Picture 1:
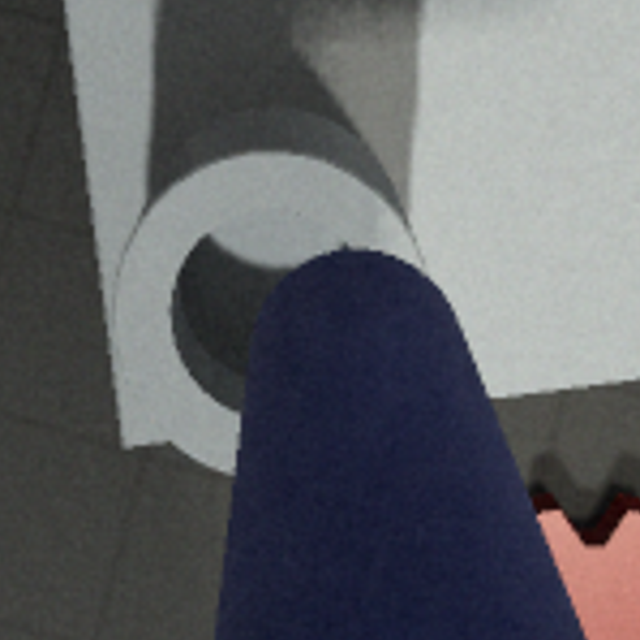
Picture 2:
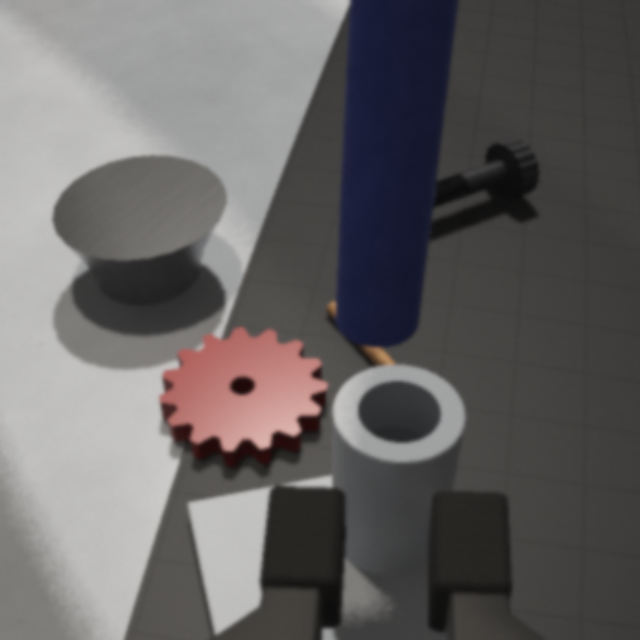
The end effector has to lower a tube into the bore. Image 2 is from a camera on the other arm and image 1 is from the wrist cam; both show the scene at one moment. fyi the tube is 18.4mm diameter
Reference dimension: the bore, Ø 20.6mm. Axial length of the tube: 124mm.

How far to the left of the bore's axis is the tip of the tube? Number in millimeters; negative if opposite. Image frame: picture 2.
6.8
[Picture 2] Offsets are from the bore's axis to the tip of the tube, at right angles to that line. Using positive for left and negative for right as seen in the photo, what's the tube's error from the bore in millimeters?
+6.8 mm
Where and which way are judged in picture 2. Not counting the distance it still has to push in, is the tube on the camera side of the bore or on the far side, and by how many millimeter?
On the camera side, 3.7 mm.
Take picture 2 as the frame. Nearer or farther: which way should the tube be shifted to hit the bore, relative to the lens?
Farther
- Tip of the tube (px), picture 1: (357, 359)
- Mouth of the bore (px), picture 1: (272, 314)
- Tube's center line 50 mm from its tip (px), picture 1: (378, 522)
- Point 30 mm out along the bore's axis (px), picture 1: (270, 377)
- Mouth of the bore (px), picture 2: (399, 411)
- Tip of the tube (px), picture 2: (377, 318)
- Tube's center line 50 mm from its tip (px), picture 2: (393, 125)
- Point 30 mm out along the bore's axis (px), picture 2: (408, 322)
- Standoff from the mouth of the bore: 33.9 mm
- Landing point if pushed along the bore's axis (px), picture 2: (370, 420)
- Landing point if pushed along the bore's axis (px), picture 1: (346, 290)
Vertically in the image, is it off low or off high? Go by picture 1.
High
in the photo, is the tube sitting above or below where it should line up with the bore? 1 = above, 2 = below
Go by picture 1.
1
